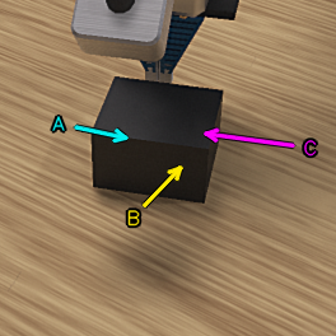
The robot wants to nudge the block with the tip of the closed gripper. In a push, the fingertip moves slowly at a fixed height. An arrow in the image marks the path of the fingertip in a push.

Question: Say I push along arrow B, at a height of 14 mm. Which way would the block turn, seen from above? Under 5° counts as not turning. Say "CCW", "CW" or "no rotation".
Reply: CCW
